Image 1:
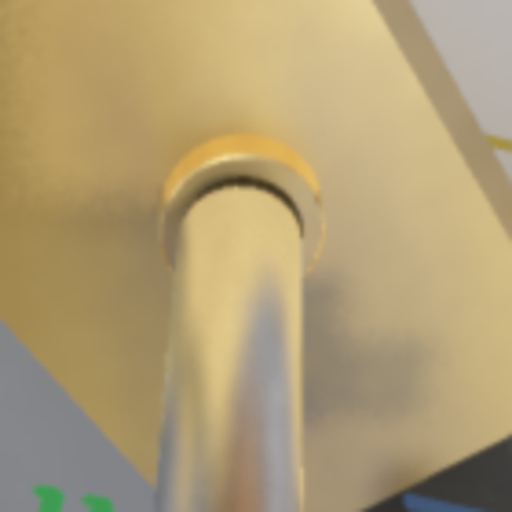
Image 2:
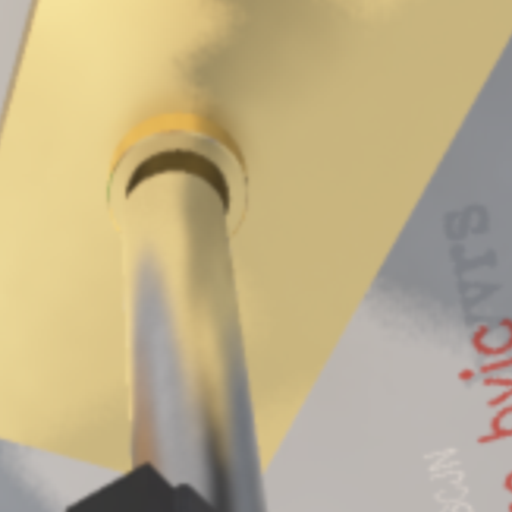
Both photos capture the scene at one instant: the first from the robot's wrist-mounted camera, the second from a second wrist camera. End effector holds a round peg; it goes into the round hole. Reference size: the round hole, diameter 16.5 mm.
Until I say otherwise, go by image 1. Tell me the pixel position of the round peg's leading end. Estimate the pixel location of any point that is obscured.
[239, 239]

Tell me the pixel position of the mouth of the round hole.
[241, 234]

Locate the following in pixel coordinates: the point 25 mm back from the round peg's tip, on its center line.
[234, 355]

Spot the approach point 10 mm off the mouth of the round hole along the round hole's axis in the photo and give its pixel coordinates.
[244, 274]

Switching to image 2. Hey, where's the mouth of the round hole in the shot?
[177, 199]

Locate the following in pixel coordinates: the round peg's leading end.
[172, 216]

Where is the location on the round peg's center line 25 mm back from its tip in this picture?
[181, 313]

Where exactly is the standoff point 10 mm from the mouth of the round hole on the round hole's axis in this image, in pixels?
[177, 234]

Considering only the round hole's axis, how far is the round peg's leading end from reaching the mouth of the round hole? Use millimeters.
3.4 mm

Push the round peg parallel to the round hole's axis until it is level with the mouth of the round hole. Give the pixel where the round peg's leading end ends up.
[173, 205]

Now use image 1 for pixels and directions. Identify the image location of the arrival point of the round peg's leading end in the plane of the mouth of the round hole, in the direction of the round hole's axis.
[238, 226]

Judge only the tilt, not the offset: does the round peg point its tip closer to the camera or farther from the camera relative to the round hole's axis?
closer

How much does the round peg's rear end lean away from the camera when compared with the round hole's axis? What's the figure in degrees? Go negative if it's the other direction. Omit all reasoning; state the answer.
2

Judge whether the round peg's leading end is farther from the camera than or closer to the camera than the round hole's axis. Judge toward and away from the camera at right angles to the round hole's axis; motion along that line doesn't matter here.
closer

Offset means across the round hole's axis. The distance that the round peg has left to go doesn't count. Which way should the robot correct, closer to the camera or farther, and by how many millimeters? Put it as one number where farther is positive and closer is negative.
+1.2 mm

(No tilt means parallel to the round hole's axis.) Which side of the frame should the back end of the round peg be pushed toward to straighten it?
Right

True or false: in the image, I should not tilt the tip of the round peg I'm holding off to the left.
False
